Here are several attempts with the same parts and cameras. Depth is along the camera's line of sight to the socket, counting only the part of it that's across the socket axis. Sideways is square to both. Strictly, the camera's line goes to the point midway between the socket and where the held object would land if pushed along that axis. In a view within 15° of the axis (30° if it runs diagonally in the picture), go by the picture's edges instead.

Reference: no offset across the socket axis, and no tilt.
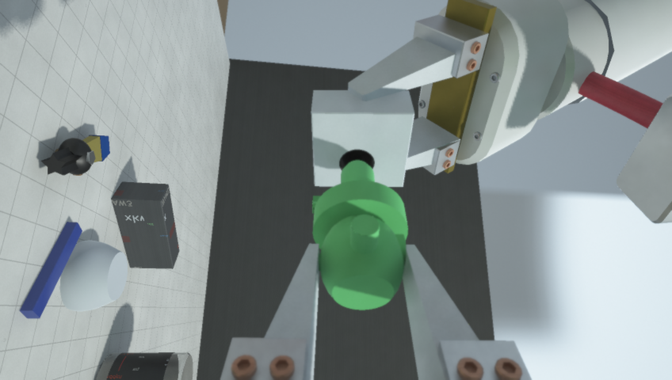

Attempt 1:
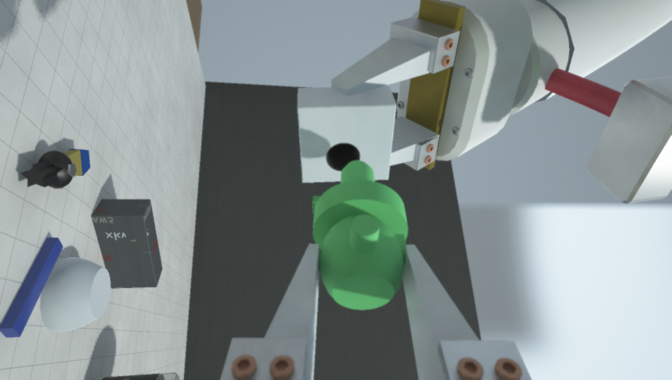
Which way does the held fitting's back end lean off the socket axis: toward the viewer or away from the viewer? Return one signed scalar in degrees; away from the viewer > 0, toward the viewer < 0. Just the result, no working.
3
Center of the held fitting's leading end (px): [357, 169]
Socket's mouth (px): [343, 157]
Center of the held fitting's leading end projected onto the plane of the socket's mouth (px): [354, 156]
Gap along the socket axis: 10.8 mm

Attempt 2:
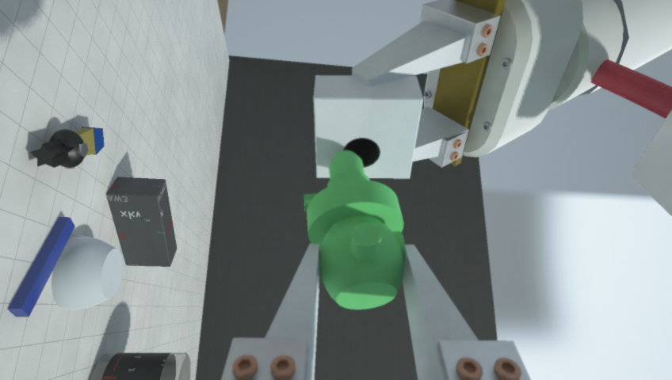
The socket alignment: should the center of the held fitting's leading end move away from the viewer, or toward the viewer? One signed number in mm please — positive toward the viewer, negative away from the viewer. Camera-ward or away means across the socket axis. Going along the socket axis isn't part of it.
2.1
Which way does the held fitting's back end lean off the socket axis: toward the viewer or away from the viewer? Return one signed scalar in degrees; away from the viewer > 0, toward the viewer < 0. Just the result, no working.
8
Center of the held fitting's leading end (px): [344, 159]
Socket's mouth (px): [361, 153]
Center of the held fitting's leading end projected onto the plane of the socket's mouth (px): [344, 157]
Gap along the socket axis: 1.1 mm

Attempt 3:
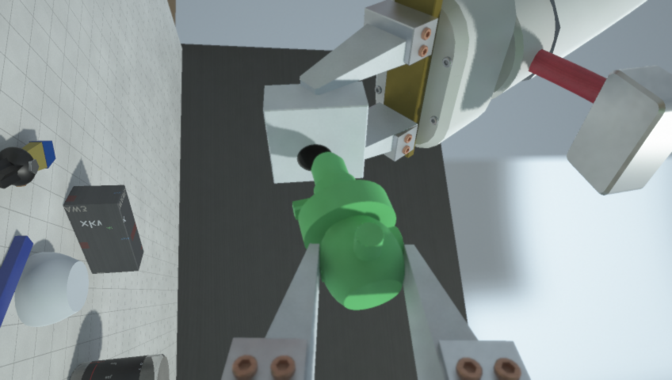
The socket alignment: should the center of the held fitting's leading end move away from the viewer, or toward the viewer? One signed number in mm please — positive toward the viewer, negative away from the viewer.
-3.6
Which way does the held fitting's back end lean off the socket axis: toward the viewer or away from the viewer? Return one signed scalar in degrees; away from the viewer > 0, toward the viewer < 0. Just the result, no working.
6
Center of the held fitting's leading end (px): [325, 161]
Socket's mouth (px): [315, 158]
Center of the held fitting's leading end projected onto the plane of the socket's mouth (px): [324, 151]
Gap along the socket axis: 6.8 mm

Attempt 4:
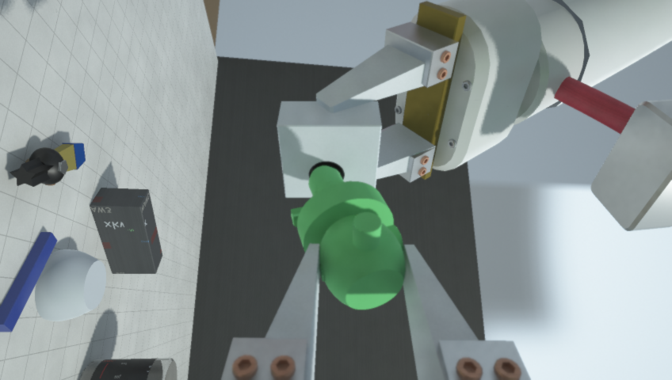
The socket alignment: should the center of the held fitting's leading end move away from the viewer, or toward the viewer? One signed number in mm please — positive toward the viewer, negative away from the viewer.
-1.1
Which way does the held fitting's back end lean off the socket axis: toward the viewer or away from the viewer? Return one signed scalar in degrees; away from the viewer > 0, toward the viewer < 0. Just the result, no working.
-4
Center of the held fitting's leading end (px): [322, 175]
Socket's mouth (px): [326, 175]
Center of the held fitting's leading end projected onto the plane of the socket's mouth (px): [322, 173]
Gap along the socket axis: 1.7 mm

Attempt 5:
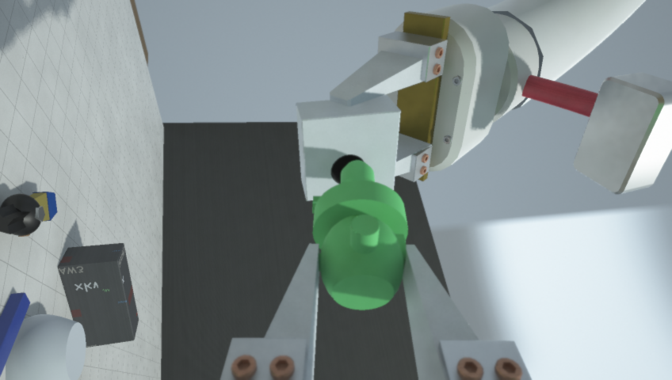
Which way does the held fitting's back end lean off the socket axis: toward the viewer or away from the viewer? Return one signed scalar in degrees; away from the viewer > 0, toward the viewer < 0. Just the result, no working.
3
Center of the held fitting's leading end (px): [357, 169]
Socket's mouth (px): [348, 170]
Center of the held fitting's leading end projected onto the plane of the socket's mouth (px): [355, 167]
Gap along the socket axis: 2.5 mm

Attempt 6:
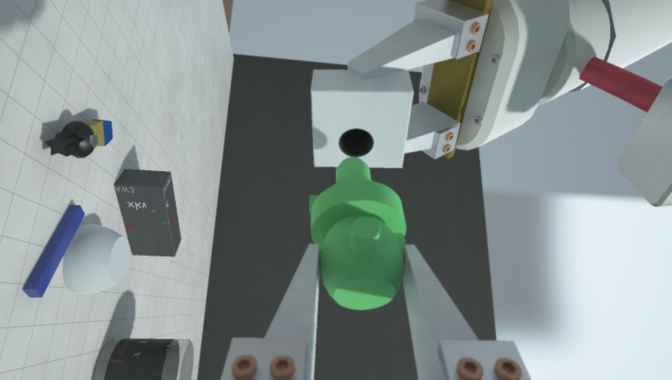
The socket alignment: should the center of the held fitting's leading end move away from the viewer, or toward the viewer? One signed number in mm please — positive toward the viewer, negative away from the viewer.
3.9
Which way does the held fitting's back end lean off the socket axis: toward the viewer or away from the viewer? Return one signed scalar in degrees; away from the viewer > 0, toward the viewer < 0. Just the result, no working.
3
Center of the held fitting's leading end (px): [352, 166]
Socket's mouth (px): [356, 143]
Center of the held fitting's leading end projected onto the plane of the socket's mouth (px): [351, 150]
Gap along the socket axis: 11.5 mm

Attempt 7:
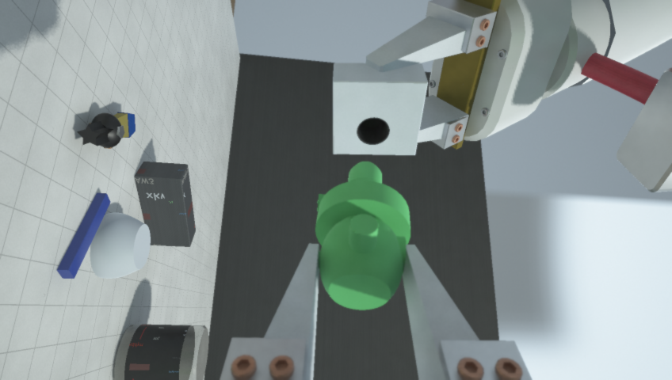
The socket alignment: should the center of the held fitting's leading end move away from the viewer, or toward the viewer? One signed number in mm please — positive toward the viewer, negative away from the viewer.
2.7
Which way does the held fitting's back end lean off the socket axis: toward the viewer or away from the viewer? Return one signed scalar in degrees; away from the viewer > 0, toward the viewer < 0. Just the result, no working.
-1
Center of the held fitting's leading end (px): [365, 170]
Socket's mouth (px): [373, 131]
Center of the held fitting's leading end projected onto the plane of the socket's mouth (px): [363, 137]
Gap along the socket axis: 26.1 mm
